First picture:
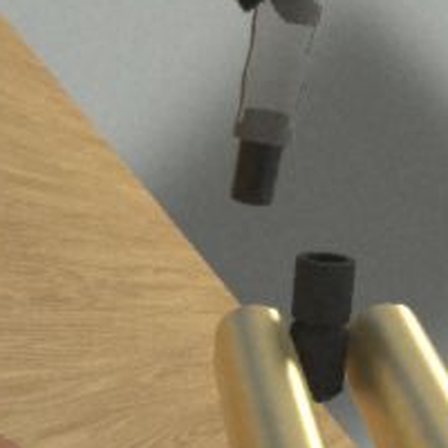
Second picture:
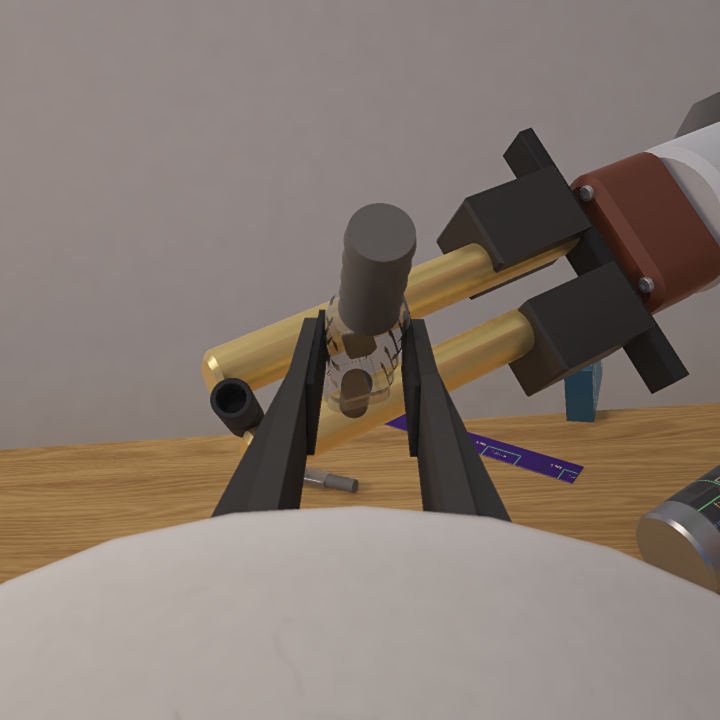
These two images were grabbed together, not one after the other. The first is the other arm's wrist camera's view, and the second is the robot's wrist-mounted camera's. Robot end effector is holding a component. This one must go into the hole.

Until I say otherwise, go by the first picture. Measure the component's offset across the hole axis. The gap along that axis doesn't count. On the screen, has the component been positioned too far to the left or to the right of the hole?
It has been positioned too far to the left.

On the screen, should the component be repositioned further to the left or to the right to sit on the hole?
It should be repositioned further to the right.

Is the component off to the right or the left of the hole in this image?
The left

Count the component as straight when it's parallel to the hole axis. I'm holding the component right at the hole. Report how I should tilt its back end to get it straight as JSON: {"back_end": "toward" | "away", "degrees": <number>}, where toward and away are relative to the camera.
{"back_end": "away", "degrees": 6}

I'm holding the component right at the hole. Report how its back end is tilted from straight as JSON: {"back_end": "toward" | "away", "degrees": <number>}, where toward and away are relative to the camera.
{"back_end": "toward", "degrees": 6}

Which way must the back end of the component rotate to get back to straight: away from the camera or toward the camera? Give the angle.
Away from the camera, 6°

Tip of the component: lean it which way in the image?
Right

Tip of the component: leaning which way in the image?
Left

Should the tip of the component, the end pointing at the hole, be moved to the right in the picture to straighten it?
Yes

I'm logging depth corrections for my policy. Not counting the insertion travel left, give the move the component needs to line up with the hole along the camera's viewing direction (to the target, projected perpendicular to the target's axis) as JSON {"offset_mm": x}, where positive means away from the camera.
{"offset_mm": 27.0}

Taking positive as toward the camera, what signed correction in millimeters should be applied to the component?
-27.0 mm
